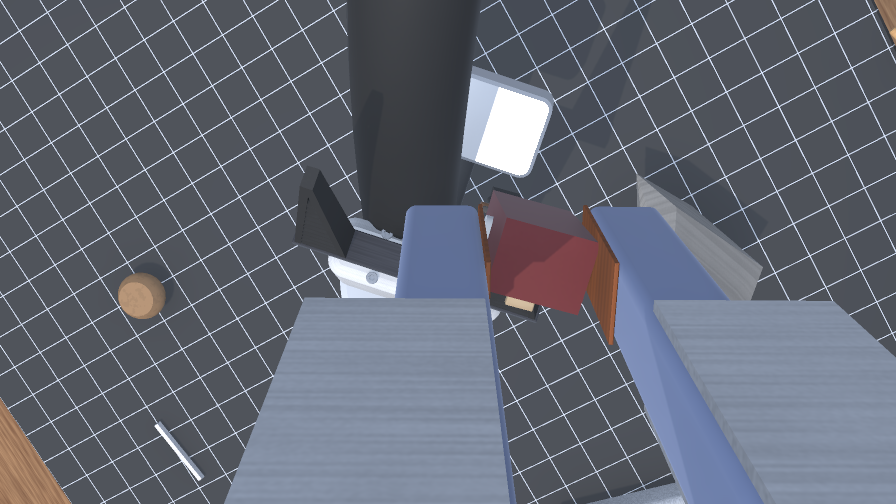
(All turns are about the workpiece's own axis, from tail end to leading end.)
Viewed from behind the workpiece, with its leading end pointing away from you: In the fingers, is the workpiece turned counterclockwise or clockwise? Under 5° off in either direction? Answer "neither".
clockwise
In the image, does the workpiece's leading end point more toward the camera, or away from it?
away
